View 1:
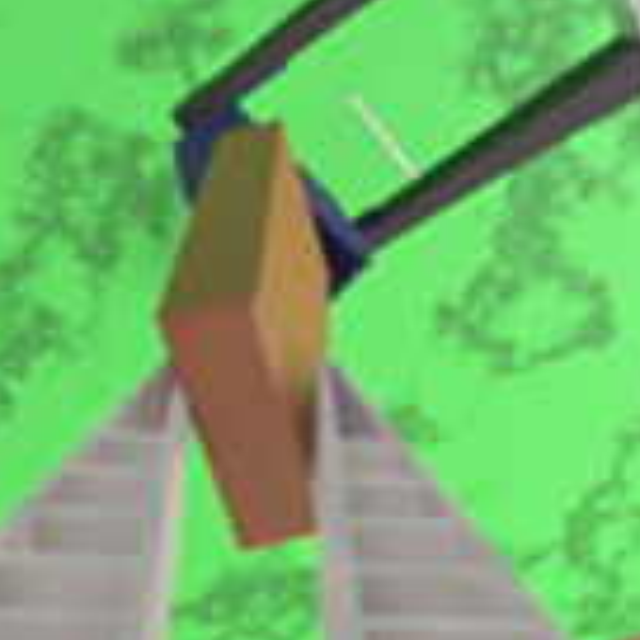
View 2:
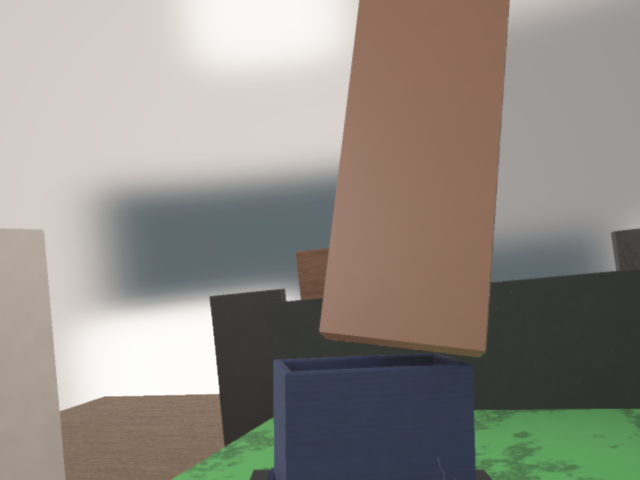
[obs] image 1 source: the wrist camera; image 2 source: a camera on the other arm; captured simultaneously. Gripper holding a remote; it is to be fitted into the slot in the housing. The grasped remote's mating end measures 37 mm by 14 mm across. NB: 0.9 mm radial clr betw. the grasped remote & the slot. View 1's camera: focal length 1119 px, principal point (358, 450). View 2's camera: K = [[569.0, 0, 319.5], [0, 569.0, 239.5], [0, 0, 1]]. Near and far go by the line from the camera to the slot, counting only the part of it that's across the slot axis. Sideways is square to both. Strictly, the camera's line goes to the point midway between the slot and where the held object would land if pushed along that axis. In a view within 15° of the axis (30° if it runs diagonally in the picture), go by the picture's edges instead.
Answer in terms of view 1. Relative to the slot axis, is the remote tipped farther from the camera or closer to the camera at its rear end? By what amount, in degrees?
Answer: 6 degrees closer
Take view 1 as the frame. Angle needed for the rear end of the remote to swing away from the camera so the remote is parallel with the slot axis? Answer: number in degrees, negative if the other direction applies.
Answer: 6
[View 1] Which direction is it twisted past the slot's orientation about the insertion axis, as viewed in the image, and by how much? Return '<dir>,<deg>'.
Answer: clockwise,29
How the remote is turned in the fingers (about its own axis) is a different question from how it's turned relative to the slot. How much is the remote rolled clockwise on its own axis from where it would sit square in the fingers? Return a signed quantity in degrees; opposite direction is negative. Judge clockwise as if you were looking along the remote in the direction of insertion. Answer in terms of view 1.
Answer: -19
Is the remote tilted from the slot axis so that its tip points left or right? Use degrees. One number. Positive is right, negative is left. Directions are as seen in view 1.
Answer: 8
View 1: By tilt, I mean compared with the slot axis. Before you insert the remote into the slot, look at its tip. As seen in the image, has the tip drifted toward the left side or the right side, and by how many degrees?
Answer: The right side, 8 degrees
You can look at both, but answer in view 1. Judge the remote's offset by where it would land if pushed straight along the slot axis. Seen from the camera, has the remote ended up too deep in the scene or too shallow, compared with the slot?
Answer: Too shallow
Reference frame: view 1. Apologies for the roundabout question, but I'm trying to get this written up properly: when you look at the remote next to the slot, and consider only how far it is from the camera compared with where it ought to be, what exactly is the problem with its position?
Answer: It's too close to the camera
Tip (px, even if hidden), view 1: (275, 205)
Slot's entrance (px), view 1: (283, 232)
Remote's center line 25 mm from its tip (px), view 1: (271, 237)
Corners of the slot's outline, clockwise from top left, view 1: (247, 150), (363, 262), (317, 308), (198, 201)
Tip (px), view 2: (402, 348)
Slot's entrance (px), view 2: (369, 361)
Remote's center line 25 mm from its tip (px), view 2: (412, 243)
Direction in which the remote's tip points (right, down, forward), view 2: [-0.12, 0.98, -0.18]
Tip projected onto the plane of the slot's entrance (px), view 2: (402, 362)
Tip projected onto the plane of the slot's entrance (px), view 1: (273, 200)
